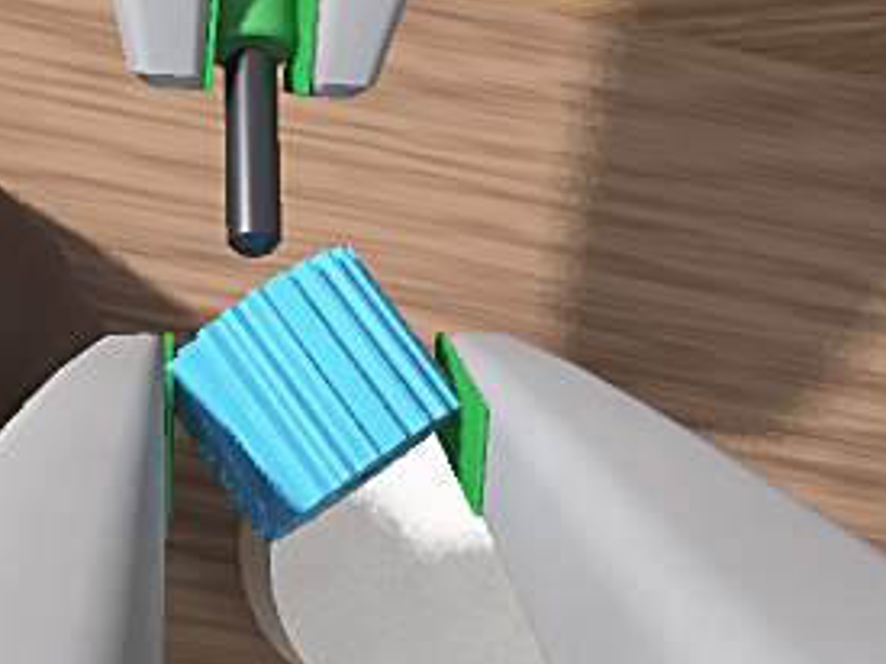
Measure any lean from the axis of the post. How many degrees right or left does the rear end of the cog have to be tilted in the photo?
34° left.
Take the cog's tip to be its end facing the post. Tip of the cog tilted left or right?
Left
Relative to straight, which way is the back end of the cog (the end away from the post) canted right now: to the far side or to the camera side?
Far side
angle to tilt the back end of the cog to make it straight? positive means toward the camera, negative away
+4°
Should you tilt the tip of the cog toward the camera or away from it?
away
